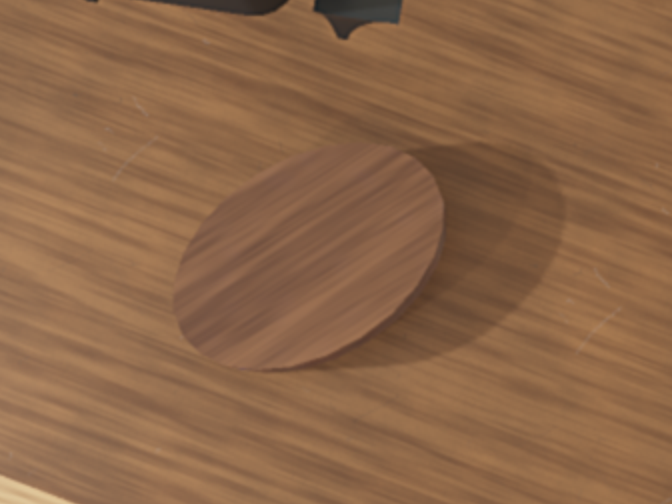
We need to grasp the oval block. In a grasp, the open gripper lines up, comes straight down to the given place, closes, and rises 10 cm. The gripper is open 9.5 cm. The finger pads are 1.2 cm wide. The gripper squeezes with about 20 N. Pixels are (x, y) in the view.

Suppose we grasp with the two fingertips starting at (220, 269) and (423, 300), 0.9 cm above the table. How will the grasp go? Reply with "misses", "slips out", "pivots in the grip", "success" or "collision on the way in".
collision on the way in
